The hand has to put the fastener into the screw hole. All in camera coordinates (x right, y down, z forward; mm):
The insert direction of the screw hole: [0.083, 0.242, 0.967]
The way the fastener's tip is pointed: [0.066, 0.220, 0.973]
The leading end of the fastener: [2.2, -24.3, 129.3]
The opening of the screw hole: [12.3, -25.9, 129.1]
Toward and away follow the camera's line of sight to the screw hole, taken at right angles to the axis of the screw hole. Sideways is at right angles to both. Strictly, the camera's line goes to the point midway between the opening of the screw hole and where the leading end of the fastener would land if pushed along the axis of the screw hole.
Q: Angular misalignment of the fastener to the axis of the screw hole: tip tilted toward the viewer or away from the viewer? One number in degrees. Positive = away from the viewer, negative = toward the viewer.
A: 1

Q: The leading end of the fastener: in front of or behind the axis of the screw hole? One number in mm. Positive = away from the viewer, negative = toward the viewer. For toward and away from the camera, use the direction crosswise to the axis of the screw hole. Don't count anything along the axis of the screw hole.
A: -1.1

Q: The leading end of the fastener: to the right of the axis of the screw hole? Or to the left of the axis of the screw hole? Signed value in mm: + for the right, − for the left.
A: -10.2

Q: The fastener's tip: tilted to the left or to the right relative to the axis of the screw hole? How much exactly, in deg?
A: Left, 1°
